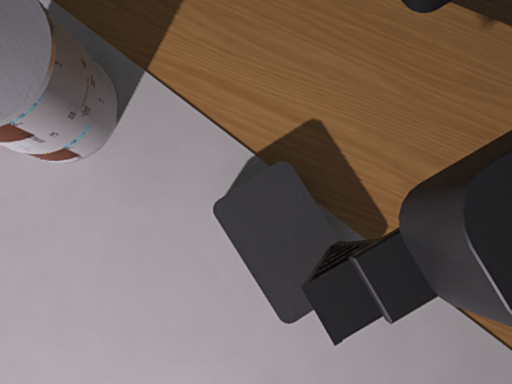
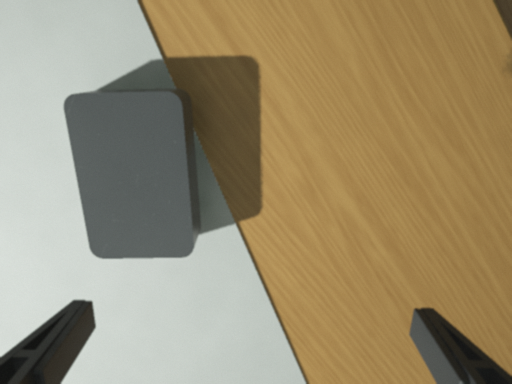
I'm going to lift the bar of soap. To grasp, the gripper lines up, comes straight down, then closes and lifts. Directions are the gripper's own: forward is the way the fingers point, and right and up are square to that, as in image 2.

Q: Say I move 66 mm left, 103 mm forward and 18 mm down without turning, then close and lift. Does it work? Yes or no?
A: Yes
